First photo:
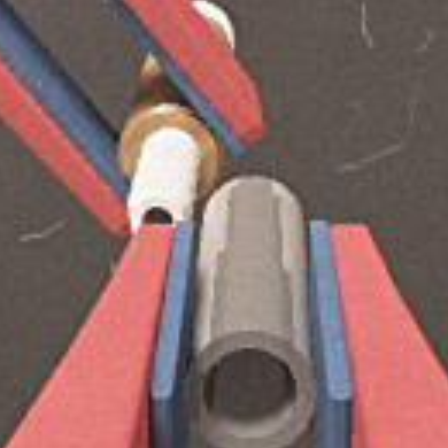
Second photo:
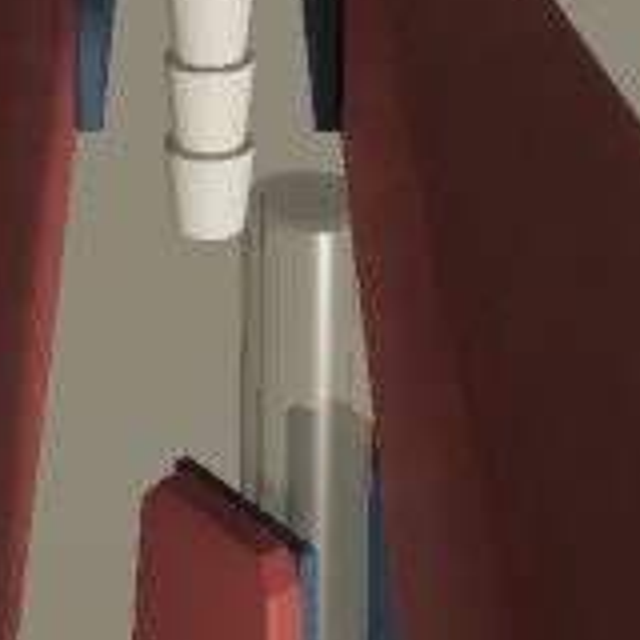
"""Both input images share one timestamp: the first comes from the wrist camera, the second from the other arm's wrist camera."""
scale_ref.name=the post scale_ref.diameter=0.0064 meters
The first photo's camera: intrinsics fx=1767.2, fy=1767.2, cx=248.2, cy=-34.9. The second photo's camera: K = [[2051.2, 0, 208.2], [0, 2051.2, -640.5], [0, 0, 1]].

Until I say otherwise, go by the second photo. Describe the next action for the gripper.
Move the held part 7.0 mm left and 5.7 mm toward the camera. Then slide it straight on.
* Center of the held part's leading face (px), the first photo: [253, 224]
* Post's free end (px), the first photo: [157, 222]
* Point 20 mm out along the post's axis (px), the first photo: [143, 292]
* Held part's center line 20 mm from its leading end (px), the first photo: [251, 297]
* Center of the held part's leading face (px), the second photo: [308, 198]
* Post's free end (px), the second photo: [208, 222]
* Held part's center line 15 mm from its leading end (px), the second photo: [305, 398]
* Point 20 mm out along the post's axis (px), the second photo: [208, 500]
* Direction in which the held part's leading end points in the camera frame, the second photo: [0.01, -1.00, -0.06]
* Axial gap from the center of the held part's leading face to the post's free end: 0.9 mm
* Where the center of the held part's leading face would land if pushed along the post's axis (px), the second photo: [308, 186]
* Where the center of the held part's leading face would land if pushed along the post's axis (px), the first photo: [253, 221]
